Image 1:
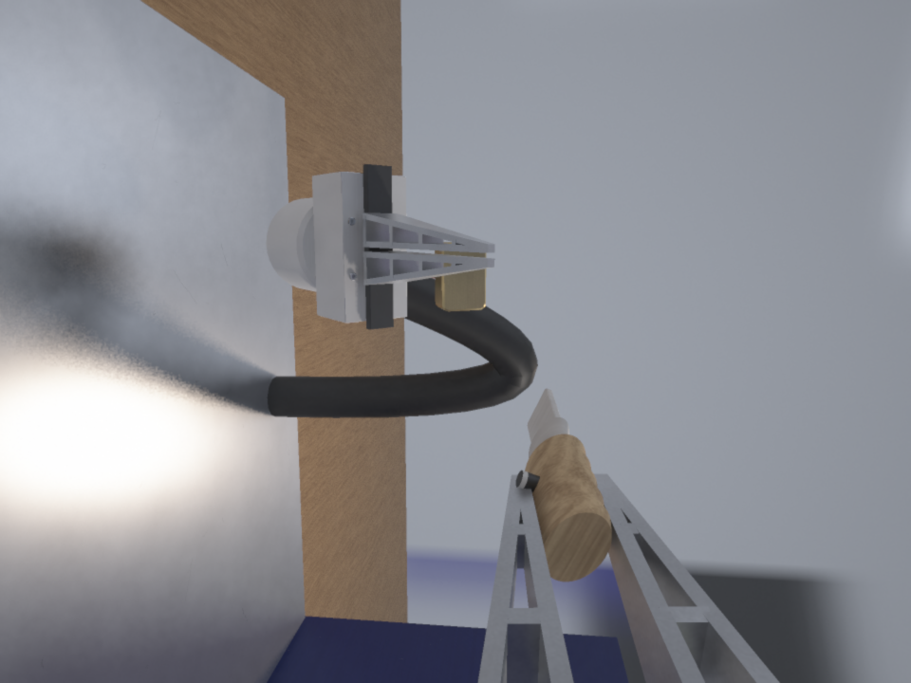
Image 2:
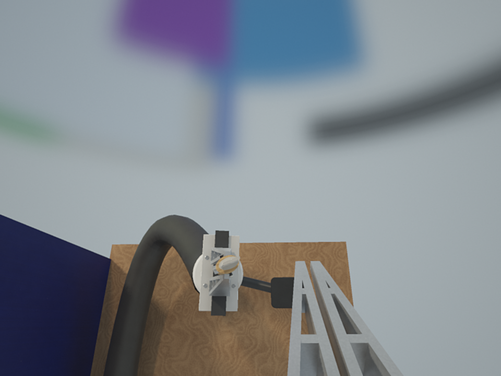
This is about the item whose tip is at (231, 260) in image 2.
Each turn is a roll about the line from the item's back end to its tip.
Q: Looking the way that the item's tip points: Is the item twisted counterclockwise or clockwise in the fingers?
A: Clockwise
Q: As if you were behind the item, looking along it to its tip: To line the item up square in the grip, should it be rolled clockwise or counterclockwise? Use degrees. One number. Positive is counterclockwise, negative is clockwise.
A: 23
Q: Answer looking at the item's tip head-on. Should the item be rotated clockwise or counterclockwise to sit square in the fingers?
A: Clockwise
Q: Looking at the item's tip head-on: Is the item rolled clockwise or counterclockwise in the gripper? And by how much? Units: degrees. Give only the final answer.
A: Counterclockwise, 23 degrees
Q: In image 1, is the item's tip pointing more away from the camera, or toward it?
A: Away
